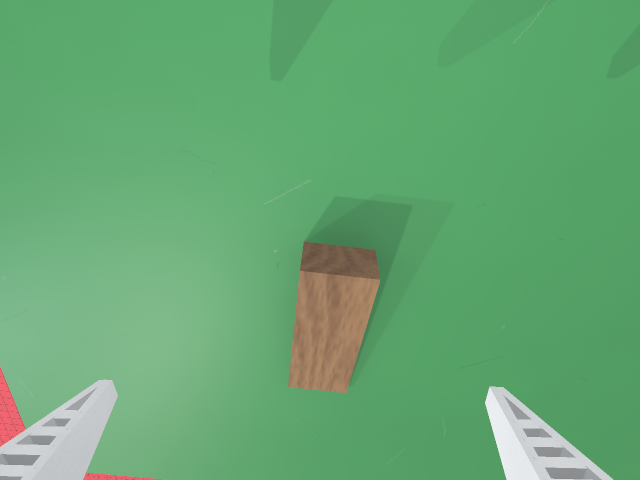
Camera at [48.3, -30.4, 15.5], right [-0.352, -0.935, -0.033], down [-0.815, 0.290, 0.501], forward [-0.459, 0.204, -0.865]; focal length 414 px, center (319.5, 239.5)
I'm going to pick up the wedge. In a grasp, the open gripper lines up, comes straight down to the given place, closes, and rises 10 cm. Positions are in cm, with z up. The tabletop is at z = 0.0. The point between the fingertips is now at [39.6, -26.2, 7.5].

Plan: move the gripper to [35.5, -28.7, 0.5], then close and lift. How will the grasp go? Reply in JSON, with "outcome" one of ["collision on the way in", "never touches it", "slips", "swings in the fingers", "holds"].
{"outcome": "holds"}
